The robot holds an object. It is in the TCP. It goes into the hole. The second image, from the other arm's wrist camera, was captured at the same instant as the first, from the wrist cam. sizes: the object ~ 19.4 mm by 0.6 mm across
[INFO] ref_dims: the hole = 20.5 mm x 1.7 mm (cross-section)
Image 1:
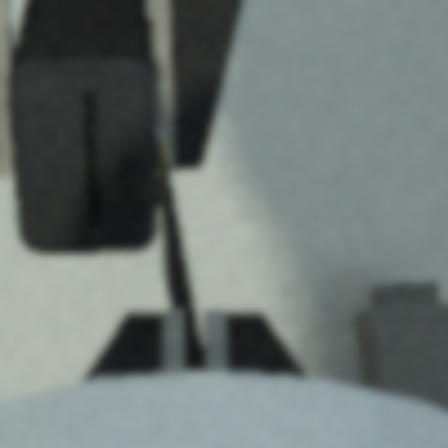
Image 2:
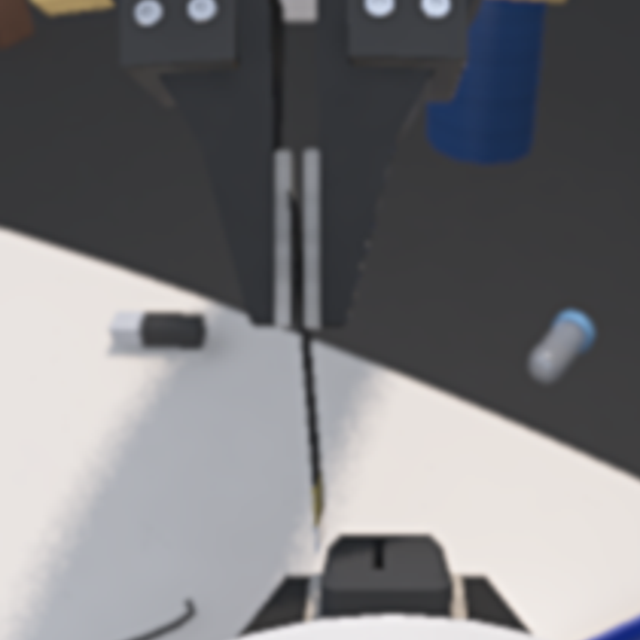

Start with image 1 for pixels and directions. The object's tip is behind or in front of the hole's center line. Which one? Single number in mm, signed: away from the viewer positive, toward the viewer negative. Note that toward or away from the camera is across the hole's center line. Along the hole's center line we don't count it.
4
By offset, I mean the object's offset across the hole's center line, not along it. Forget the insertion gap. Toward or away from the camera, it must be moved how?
Toward the camera
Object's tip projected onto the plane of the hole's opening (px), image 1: [161, 190]
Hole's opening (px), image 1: [93, 162]
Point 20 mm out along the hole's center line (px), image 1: [89, 232]
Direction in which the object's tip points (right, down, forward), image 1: [0.00, -0.54, 0.84]
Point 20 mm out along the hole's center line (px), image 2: [377, 426]
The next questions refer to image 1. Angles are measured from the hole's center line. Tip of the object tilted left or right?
Left
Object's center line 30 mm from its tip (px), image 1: [182, 316]
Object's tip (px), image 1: [162, 193]
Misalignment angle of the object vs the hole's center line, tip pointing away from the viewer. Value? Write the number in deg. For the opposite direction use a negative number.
-2
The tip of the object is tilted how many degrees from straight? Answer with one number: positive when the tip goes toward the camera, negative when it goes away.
+2°
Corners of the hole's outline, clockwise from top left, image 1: [83, 92], [96, 92], [102, 229], [90, 229]
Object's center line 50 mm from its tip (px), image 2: [296, 231]
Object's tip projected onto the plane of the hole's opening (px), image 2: [322, 545]
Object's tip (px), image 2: [321, 539]
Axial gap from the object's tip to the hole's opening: 1 mm
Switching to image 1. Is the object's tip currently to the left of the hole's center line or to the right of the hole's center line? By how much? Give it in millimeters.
Right, 9 mm
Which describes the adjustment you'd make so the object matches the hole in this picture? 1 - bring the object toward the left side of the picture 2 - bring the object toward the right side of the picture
1
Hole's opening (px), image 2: [378, 552]
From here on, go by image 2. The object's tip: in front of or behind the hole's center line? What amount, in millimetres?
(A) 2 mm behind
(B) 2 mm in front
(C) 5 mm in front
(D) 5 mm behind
D
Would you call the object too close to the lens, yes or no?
No
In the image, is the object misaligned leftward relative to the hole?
Yes
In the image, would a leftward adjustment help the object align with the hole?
No
